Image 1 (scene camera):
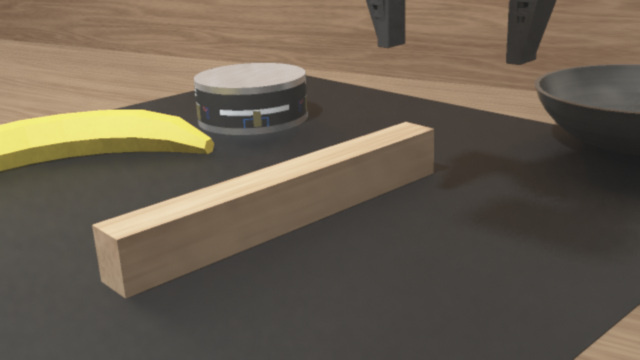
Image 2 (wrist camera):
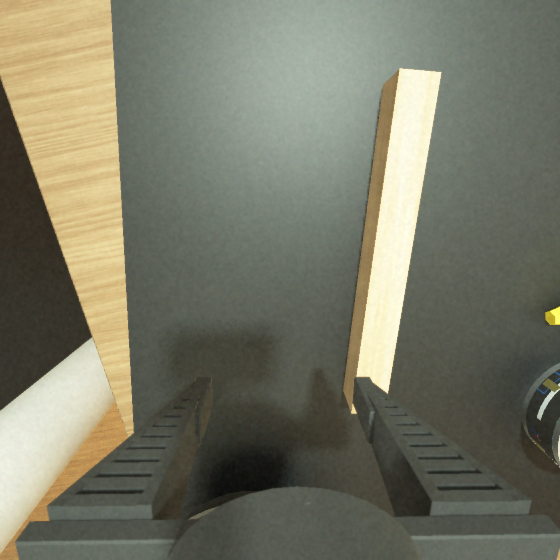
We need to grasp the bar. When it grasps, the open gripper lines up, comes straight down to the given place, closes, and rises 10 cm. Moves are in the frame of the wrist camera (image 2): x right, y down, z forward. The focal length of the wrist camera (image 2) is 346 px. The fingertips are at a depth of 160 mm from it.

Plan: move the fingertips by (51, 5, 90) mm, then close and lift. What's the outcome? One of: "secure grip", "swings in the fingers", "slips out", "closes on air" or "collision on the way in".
secure grip
